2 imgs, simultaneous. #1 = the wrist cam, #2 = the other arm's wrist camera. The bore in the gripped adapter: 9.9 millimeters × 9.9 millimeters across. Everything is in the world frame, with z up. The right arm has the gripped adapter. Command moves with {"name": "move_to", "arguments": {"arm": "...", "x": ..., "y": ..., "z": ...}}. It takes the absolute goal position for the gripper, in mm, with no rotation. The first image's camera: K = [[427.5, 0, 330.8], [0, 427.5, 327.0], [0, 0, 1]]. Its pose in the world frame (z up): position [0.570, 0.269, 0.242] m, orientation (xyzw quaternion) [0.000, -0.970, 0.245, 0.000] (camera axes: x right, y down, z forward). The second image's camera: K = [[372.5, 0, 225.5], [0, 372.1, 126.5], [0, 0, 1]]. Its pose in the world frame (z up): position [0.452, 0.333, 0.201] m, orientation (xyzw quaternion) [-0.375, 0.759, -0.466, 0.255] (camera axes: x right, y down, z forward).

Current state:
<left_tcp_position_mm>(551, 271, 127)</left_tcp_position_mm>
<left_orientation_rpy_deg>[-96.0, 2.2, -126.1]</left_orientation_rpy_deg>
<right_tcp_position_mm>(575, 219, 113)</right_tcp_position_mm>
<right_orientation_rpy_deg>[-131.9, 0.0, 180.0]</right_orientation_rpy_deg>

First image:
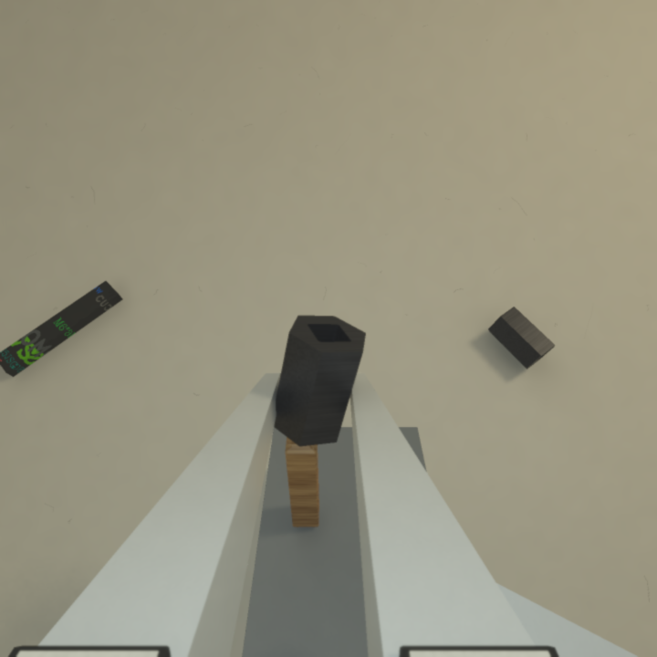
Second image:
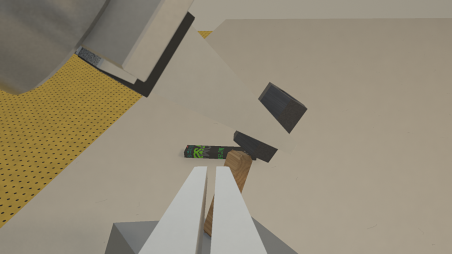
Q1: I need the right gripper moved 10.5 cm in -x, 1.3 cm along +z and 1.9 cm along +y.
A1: {"name": "move_to", "arguments": {"arm": "right", "x": 470, "y": 238, "z": 126}}

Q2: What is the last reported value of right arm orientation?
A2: [-131.9, 0.0, 180.0]
